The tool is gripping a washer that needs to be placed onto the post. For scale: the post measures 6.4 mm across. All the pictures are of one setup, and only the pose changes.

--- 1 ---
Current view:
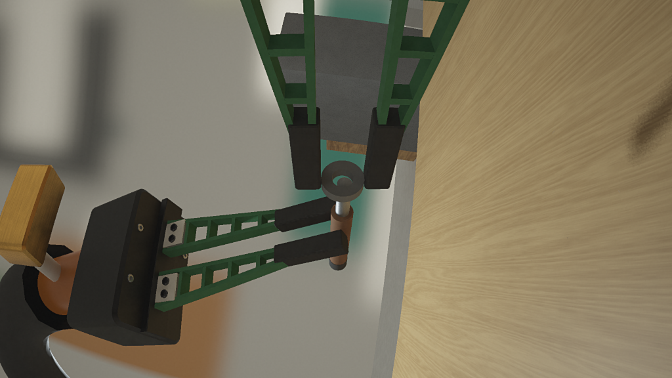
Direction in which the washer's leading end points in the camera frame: [-0.03, 0.53, 0.85]
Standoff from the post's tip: 4.7 mm

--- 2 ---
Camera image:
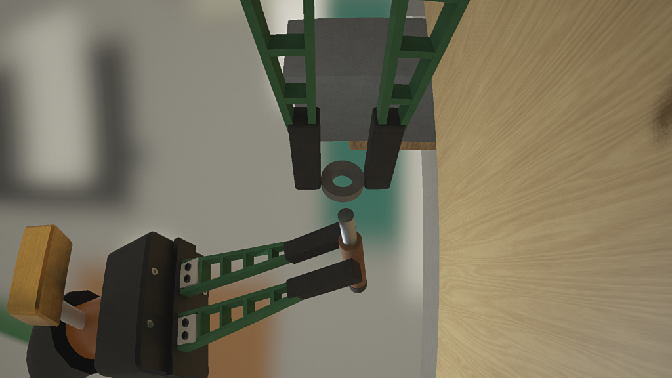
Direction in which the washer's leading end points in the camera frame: [-0.02, 0.53, 0.85]
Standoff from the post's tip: 2.7 mm

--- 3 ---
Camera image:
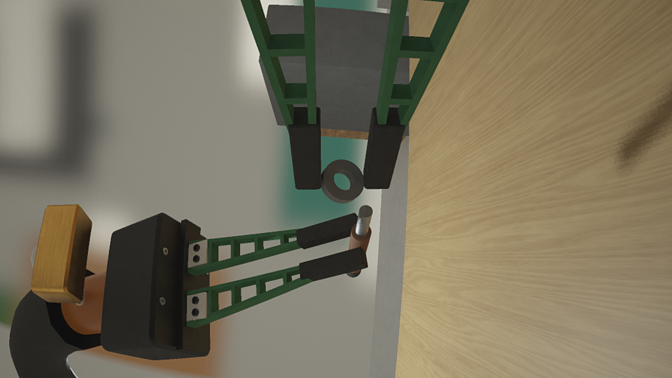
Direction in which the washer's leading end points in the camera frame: [-0.33, 0.31, 0.89]
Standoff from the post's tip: 26.2 mm

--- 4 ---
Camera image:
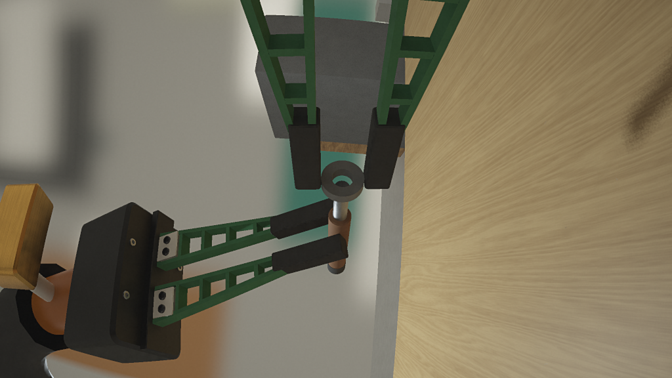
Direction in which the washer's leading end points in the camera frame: [-0.02, 0.53, 0.85]
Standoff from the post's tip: 2.1 mm
